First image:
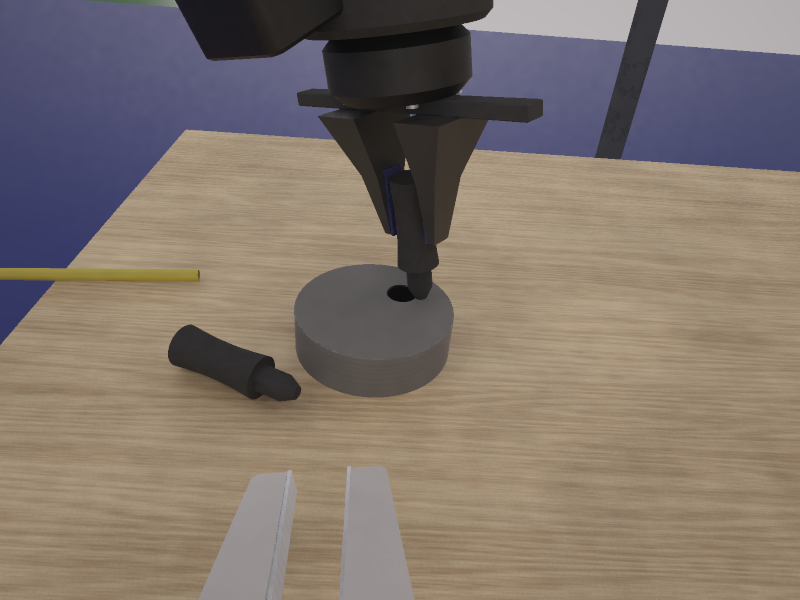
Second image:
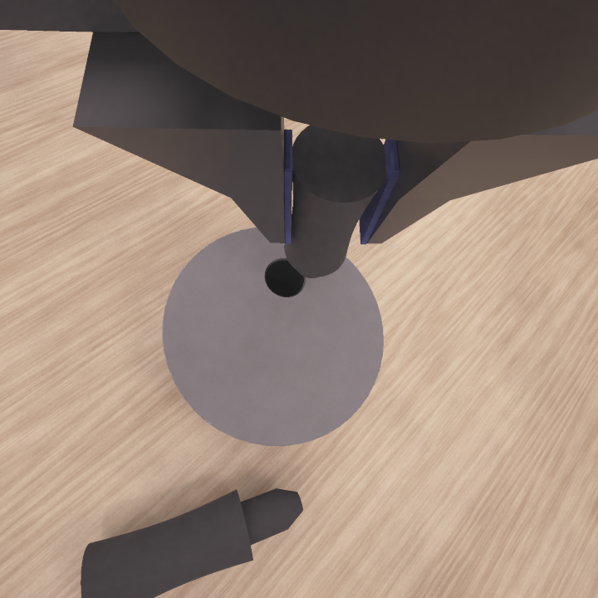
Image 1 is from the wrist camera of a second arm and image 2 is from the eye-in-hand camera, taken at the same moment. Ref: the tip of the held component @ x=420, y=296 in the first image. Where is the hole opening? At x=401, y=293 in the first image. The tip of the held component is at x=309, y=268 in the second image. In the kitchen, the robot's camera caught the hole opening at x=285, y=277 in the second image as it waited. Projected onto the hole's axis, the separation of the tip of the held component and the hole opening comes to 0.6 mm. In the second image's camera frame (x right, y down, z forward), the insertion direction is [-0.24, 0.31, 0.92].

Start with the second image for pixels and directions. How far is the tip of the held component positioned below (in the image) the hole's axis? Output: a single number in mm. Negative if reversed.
-4.1

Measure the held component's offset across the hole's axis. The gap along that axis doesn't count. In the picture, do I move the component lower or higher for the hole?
Move it lower in the picture.

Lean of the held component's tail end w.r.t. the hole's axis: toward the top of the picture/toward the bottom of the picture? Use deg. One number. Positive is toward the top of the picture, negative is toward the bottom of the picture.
-3

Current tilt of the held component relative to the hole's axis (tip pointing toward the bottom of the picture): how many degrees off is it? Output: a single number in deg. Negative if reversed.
-3

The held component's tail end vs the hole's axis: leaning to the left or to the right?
left

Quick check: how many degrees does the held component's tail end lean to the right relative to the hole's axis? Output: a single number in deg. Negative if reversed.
-10
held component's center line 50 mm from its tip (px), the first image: x=412, y=197
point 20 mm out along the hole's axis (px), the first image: x=404, y=257
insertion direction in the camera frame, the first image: [-0.07, 0.81, 0.58]
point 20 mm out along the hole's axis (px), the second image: x=299, y=252
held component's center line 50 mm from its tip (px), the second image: x=332, y=186
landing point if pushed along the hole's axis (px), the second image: x=309, y=268
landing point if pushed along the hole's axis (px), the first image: x=420, y=297

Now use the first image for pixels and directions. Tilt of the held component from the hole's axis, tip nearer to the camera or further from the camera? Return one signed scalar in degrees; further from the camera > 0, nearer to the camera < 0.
-4

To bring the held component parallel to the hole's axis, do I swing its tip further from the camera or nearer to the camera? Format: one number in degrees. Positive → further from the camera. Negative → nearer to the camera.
4

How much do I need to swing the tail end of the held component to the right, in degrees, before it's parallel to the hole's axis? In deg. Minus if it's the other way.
9

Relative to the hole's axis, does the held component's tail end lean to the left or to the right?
left
